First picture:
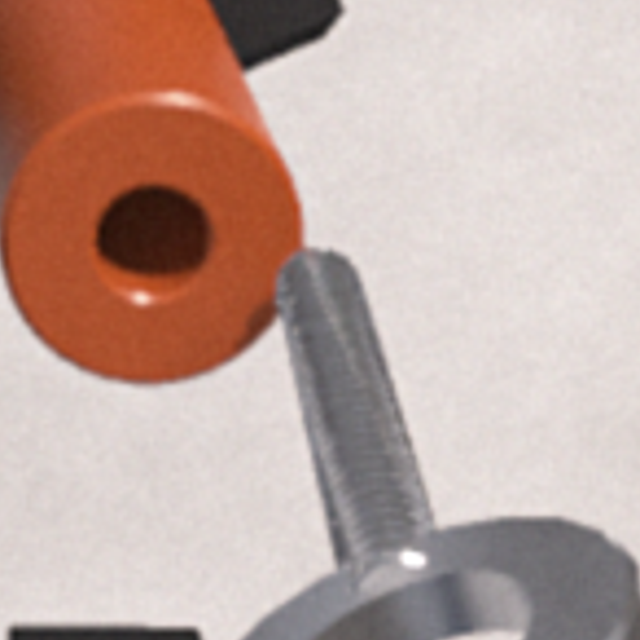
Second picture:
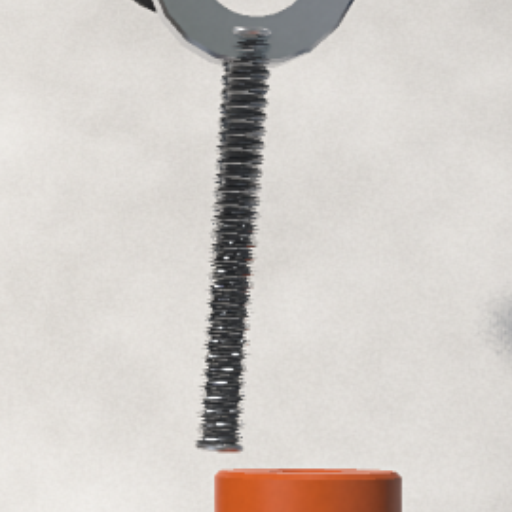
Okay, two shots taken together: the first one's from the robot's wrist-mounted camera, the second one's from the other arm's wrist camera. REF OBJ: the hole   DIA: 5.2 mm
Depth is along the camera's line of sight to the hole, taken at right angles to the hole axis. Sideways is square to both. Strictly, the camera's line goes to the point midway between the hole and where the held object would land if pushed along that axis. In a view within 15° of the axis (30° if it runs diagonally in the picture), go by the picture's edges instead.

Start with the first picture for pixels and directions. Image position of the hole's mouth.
x=152, y=242
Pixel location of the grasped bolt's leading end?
x=318, y=286
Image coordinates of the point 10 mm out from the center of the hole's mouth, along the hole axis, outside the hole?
x=182, y=328
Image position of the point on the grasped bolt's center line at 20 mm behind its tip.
x=364, y=463
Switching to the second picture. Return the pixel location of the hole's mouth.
x=306, y=470
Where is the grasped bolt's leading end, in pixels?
x=218, y=450
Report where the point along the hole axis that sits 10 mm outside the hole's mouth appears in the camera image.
x=306, y=339
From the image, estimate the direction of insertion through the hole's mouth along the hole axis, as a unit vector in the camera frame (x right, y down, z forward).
[0.00, 1.00, -0.01]
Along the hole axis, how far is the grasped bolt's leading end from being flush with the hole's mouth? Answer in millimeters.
1.5 mm
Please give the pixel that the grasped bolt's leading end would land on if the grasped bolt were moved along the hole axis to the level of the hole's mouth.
x=218, y=469
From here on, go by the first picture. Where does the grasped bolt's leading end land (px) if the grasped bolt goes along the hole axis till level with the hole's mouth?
x=312, y=273
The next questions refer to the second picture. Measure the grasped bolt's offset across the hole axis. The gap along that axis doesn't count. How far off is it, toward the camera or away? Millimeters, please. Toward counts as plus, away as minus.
-3.2 mm
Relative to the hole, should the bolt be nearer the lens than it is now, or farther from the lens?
Nearer
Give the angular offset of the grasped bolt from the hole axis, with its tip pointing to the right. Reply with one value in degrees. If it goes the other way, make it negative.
-4.2
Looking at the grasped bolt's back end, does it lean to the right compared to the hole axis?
yes
